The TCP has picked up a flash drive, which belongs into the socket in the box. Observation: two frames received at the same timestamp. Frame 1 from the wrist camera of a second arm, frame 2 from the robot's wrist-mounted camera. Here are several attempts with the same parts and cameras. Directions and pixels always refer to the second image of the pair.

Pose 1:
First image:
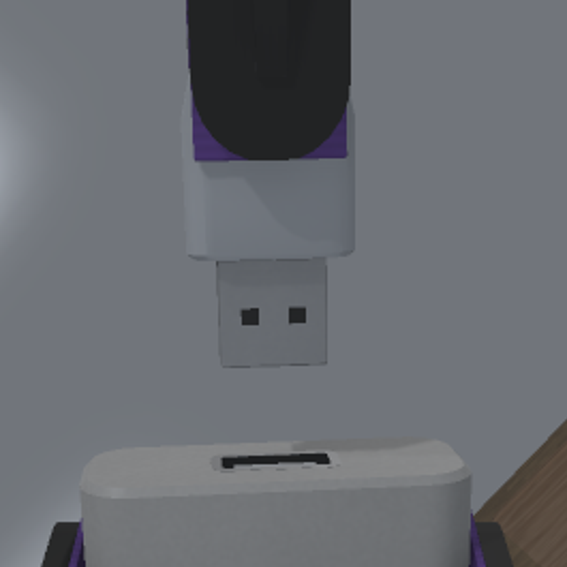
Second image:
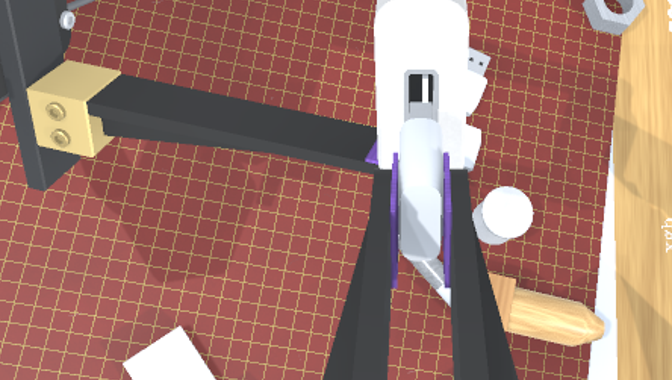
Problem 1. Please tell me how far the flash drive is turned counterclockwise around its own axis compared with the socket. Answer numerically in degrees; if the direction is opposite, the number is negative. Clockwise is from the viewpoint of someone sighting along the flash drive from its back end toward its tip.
0
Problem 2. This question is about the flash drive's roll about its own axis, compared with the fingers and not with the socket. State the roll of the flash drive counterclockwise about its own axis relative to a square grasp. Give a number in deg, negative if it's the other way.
0
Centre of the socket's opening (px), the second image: (421, 100)
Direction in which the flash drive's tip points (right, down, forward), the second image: [0.00, -0.54, 0.84]

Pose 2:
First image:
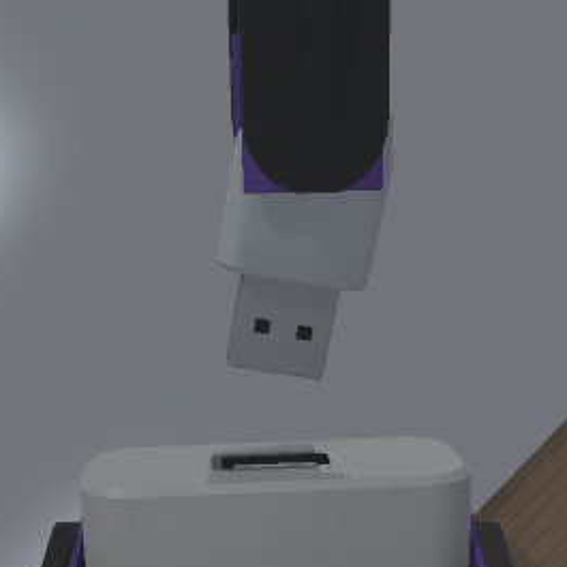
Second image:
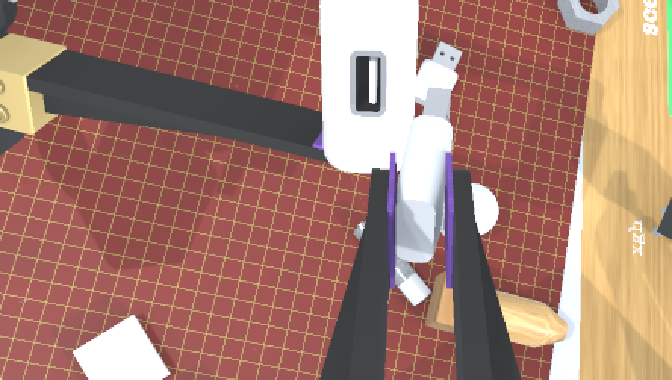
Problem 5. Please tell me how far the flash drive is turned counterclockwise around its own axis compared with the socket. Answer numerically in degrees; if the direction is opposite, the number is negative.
0
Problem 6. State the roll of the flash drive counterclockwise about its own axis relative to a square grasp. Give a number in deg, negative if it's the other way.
-2
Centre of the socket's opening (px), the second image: (368, 84)
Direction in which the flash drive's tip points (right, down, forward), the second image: [0.14, -0.69, 0.71]

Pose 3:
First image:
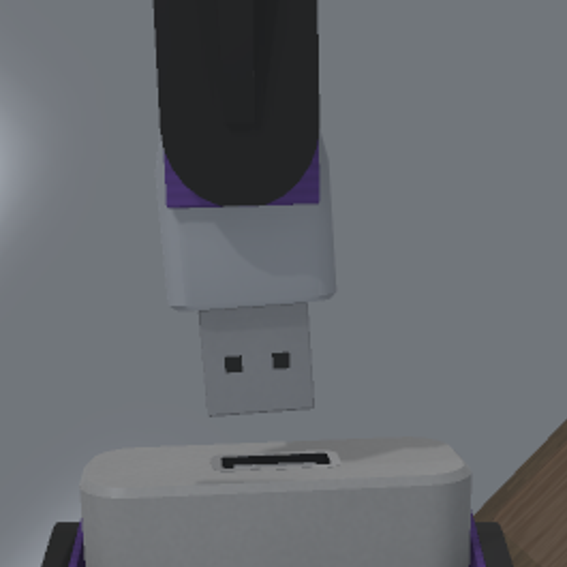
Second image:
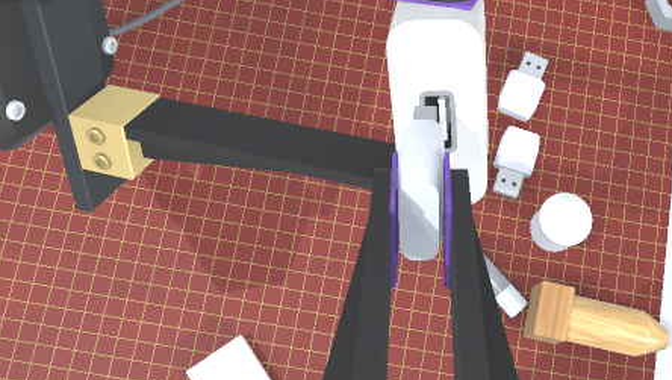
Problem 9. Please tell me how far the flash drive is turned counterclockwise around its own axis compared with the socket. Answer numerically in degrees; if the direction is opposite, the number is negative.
-3
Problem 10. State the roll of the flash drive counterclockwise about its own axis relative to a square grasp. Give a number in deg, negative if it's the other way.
1
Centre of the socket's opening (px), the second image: (438, 122)
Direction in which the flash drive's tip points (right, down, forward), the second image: [0.04, -0.51, 0.86]

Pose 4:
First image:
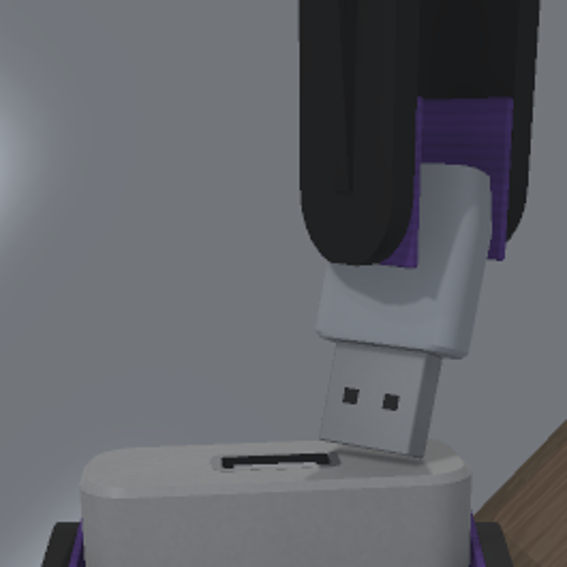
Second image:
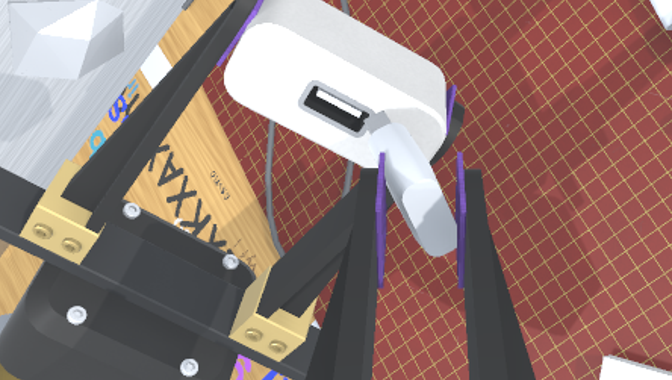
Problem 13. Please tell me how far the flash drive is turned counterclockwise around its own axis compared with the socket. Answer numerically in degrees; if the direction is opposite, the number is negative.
-38
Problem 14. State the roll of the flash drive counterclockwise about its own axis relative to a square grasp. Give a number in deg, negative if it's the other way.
22
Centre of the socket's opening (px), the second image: (336, 109)
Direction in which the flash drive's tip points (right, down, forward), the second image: [-0.29, -0.45, 0.85]

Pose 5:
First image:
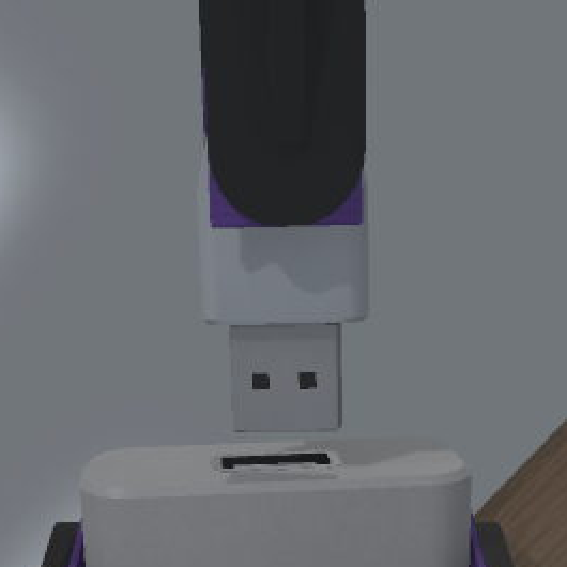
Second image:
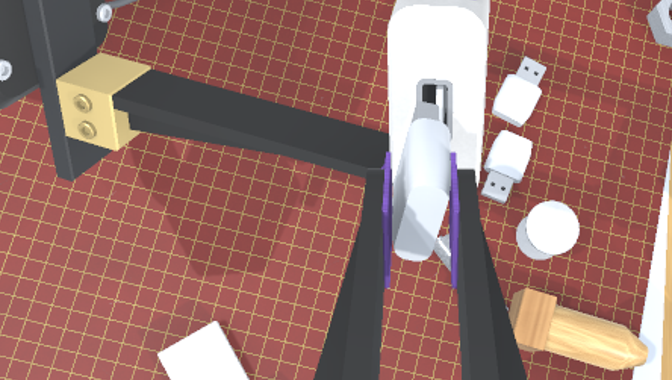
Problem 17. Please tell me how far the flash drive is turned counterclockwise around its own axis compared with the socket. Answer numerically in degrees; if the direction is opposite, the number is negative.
-14
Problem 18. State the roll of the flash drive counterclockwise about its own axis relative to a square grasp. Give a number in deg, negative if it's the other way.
-14
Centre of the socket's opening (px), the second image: (434, 112)
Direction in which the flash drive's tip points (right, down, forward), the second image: [0.00, -0.54, 0.84]

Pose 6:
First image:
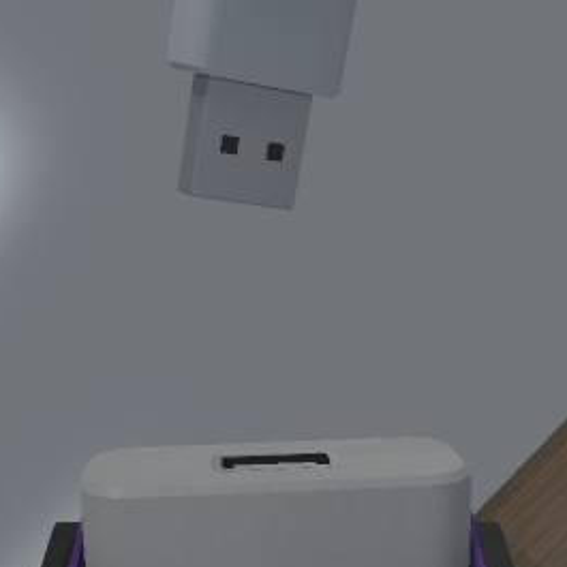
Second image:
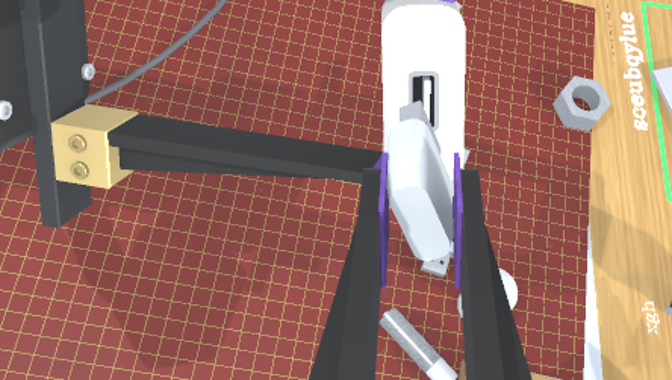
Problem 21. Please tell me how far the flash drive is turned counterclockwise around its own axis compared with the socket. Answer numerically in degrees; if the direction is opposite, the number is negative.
21
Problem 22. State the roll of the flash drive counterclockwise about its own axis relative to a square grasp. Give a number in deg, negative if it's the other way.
21
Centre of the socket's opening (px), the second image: (423, 102)
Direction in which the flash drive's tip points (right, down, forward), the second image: [0.00, -0.54, 0.84]
